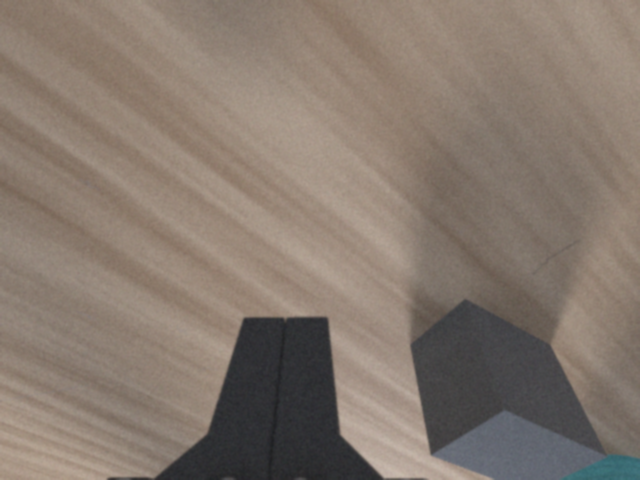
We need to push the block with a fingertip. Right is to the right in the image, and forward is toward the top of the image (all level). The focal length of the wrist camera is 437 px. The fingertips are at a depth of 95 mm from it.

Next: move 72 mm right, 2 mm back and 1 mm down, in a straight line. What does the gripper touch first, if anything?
Nothing
